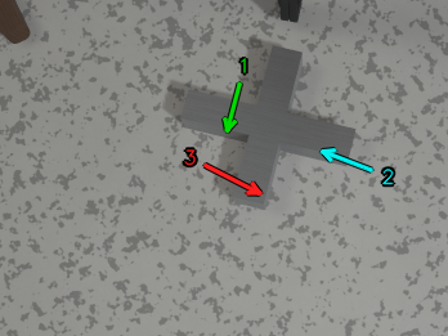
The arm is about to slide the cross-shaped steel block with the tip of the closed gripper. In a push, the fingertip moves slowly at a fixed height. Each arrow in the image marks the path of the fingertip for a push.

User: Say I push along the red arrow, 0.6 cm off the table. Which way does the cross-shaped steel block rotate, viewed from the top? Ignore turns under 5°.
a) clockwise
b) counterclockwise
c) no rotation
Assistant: b
